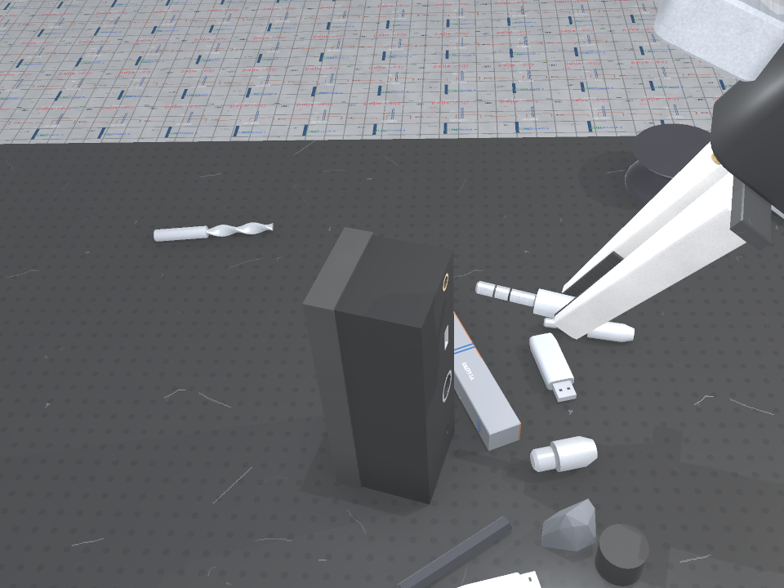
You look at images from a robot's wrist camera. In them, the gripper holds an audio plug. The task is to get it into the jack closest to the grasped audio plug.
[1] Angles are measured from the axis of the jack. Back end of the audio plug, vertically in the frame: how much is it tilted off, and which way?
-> 2.6°, down
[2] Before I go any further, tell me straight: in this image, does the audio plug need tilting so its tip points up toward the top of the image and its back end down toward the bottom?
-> No
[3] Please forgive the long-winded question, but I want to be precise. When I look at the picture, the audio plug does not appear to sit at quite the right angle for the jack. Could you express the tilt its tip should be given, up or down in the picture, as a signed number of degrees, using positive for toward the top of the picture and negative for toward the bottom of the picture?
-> -2.6°
